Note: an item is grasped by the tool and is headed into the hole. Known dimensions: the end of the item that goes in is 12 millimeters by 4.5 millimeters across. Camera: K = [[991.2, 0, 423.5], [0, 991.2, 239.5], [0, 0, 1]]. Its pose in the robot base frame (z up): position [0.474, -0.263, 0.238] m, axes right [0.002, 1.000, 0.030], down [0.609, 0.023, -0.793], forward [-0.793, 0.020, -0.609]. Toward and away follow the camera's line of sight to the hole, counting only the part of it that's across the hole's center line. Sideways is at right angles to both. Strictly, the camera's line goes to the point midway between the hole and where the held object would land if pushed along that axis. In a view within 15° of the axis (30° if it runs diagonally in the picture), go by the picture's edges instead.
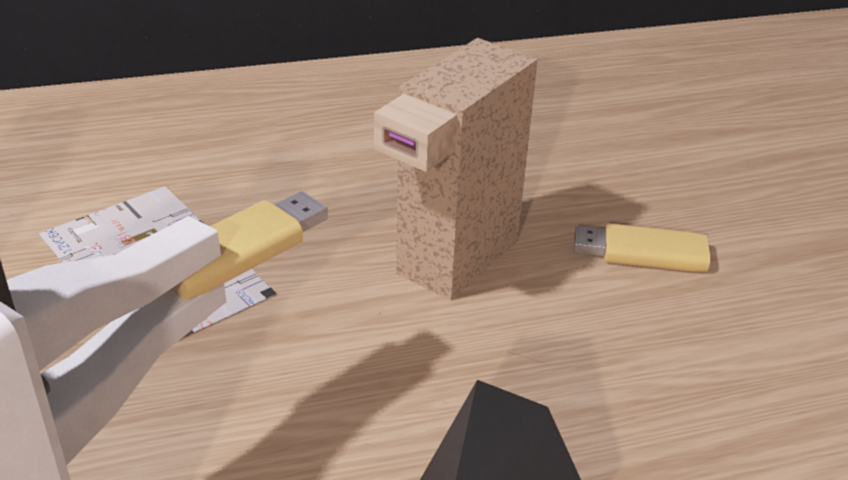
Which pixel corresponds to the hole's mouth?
(399, 142)

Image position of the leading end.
(315, 204)

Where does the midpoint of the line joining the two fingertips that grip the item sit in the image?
(207, 260)

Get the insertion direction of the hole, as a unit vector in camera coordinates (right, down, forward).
[0.59, -0.48, 0.65]

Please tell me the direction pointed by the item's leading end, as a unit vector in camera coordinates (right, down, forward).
[0.71, -0.41, 0.58]

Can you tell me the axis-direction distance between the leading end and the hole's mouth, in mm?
37.6

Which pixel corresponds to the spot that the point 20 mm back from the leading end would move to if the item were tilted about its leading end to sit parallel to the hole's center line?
(268, 236)

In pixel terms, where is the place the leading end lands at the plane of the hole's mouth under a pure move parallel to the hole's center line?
(393, 151)

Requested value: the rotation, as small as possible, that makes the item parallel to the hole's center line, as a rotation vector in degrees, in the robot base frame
[0, 0, 9]

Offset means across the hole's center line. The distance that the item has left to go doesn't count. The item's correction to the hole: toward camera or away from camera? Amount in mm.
Toward camera, 5.2 mm.

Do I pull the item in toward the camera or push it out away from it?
Pull it in toward the camera, 5.2 mm.

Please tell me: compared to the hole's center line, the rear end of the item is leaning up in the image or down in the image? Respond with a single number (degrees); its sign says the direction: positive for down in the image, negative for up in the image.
-6.5

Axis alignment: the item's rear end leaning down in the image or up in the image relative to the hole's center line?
Up

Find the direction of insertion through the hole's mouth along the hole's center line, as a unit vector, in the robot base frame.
[-0.80, 0.59, 0.00]

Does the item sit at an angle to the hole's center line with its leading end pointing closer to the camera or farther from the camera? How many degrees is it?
5.7° closer
